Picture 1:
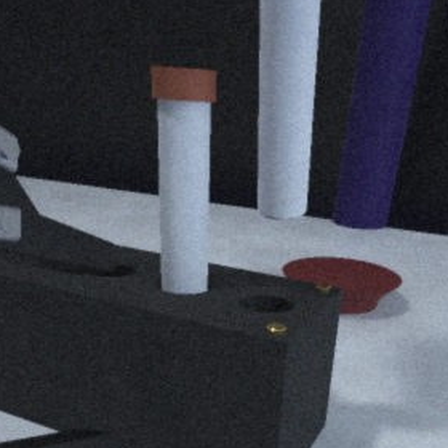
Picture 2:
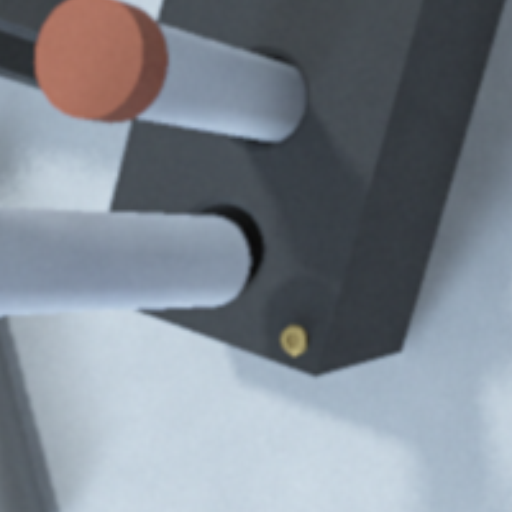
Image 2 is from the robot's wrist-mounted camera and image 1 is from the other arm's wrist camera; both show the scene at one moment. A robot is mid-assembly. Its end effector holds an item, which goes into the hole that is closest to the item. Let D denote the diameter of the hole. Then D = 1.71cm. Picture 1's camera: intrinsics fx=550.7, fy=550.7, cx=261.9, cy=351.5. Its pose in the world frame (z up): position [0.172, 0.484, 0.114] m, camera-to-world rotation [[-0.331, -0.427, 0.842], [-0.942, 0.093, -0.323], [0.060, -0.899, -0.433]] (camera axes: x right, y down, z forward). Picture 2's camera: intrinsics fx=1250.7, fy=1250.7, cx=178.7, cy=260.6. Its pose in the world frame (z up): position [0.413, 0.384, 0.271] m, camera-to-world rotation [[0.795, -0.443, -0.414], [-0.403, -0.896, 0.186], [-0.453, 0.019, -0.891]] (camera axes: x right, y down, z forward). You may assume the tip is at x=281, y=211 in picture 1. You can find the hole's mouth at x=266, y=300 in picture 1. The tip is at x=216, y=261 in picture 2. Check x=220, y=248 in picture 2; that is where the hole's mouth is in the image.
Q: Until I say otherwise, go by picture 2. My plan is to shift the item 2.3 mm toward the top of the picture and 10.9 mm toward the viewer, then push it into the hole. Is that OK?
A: Not yet. That move goes the wrong way. Tilt the item's back end 11° toward the viewer, pivoting on its tip. Move the item 2.3 mm toward the top of the picture and 10.9 mm away from the viewer. Then push it straight in.
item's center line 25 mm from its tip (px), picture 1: x=285, y=126
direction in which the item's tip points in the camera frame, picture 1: [-0.02, 0.81, 0.59]
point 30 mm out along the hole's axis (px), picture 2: x=145, y=249
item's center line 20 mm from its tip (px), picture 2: x=140, y=261
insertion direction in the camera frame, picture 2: [0.45, -0.02, 0.89]
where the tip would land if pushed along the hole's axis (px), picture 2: x=273, y=258
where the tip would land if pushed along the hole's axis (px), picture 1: x=276, y=289
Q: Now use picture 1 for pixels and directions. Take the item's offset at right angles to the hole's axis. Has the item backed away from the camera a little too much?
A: Yes
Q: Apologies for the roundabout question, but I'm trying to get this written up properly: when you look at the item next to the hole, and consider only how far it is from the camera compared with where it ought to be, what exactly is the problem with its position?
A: It's too far from the camera
